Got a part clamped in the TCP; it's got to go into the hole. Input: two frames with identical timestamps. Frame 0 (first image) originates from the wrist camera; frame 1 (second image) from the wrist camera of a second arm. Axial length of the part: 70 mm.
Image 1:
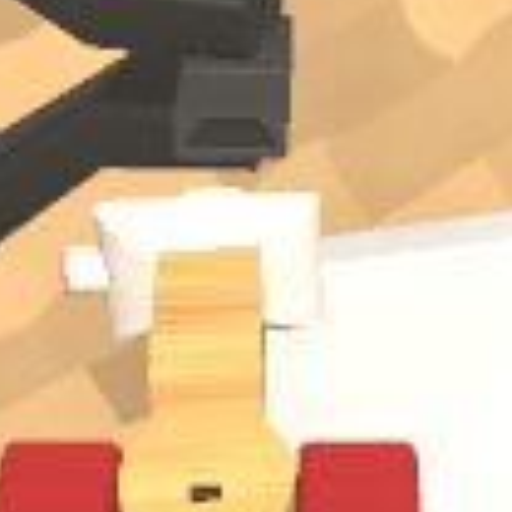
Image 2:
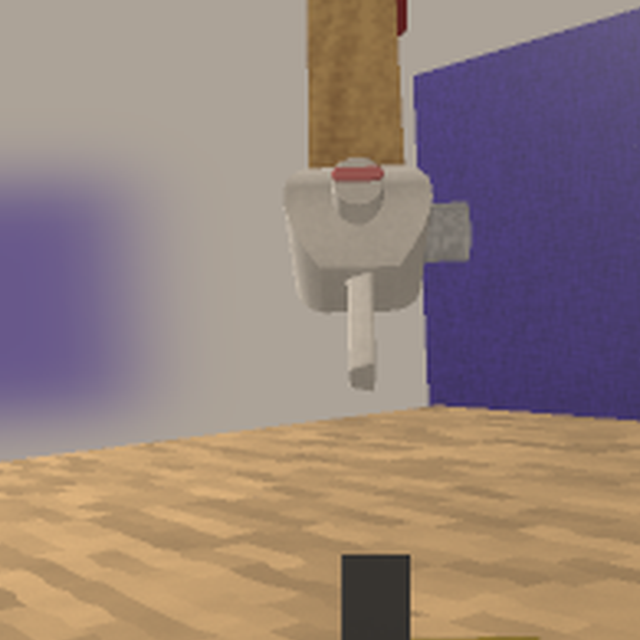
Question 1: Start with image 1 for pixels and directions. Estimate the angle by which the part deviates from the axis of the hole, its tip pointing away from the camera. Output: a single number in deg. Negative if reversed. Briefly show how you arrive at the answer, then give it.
Tip at [212, 198]
50 mm back along its center line: [209, 443]
If it were straight, that would be at [179, 457]
The difference has a component of 17.3 px toward the camera
At about 8.59 px/mm, that's 17.3 / 8.59 = 2.0 mm
Its tail end leans asin(2.0 / 50) = 2° that way, so its tip points away from the camera
Final answer: 2
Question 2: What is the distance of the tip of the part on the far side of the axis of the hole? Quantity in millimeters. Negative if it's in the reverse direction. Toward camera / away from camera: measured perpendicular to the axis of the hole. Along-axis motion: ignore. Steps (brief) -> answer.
Image 1: tip at [212, 198], hole at [230, 134]
Image 2: tip at [362, 378], hole at [376, 561]
Let g be the gap along the axis, d the offset away from image 1's camera, and s the offset to the right in image 1
s ≈ -1.2 mm
In image 1 it looks 7.6 mm out along the axis: 0.44 g + 0.9 d + 0.01 s = 7.6
In image 2 it looks 19.7 mm out along the axis: 1.0 g + 0.02 d - 0.09 s = 19.7
Solving: g = 19.6 mm, d = -1.1 mm
Final answer: -1.1
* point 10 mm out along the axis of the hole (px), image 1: [226, 171]
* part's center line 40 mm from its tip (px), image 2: [352, 58]
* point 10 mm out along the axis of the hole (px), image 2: [376, 468]
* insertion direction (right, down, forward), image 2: [0.00, 0.97, -0.24]
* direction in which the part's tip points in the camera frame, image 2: [0.03, 0.96, -0.29]
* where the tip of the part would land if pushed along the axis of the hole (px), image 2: [361, 560]
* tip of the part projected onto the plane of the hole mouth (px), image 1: [222, 123]
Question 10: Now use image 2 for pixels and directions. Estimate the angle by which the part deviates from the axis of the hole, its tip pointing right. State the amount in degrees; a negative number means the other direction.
2
